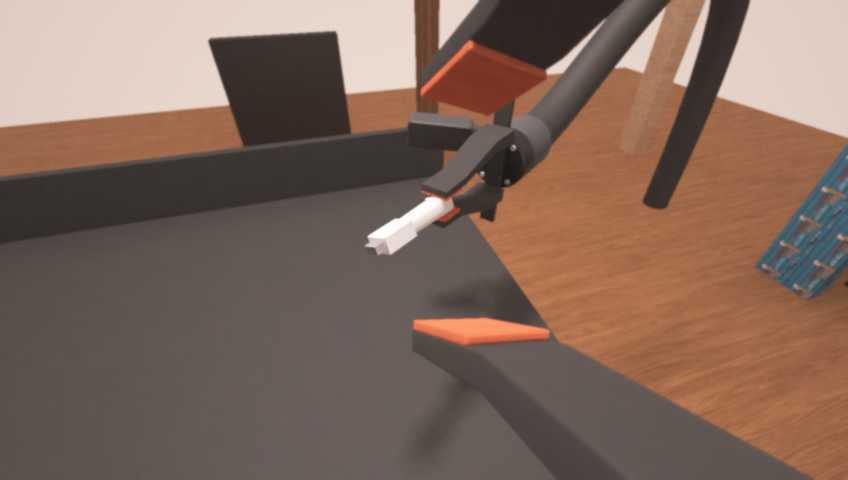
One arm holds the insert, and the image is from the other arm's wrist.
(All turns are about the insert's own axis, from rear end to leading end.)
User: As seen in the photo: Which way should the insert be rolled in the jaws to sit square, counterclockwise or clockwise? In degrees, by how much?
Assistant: Clockwise, 21°
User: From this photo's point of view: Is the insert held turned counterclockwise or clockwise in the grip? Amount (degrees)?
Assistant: Counterclockwise, 21°
